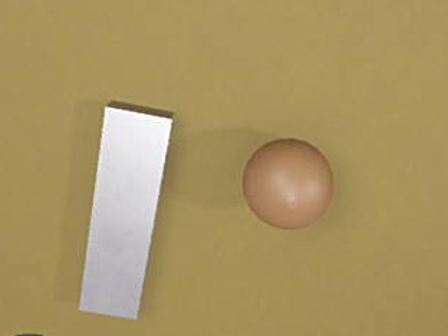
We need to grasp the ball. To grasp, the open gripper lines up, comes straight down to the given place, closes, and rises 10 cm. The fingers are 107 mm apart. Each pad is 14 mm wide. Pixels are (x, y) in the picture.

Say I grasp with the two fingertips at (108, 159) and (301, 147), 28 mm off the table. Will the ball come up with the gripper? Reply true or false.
false
